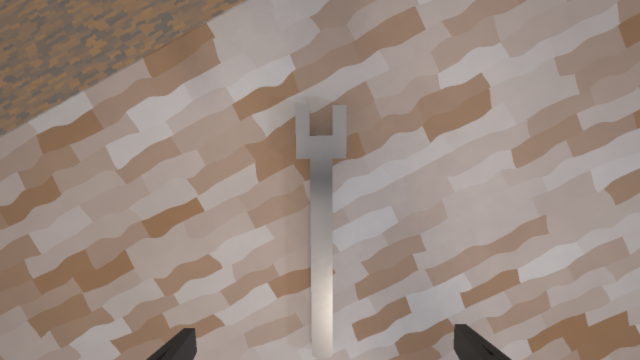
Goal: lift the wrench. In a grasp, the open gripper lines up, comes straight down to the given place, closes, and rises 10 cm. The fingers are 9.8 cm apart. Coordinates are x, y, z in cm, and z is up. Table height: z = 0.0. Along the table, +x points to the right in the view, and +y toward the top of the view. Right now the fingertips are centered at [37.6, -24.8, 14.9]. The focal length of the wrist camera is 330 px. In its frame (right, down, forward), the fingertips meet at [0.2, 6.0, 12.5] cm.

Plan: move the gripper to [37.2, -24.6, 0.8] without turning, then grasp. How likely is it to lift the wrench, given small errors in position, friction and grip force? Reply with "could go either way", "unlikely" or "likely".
could go either way
